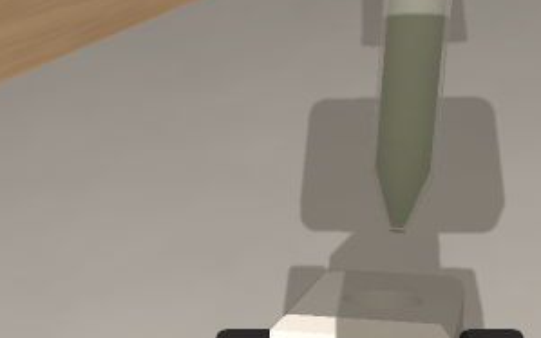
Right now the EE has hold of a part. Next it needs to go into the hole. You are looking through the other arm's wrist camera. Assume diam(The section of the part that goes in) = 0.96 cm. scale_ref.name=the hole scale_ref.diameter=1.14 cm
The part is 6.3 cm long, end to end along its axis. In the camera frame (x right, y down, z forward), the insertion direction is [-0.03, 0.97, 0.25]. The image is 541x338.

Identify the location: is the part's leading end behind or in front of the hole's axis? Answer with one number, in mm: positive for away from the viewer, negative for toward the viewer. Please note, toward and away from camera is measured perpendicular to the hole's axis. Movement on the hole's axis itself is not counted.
13
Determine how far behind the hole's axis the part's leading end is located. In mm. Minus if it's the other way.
13
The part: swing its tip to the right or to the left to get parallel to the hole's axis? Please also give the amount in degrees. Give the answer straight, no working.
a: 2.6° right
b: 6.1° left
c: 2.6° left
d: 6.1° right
a
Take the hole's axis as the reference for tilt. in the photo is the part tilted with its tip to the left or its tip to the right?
left
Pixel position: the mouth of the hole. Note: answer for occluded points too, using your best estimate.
x=383, y=299
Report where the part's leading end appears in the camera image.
x=397, y=231
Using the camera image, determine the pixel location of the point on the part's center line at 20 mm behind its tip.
x=409, y=96
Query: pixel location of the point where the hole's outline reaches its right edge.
x=423, y=301
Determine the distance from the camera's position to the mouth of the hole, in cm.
13.9 cm
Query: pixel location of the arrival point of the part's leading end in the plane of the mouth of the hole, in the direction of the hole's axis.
x=395, y=280
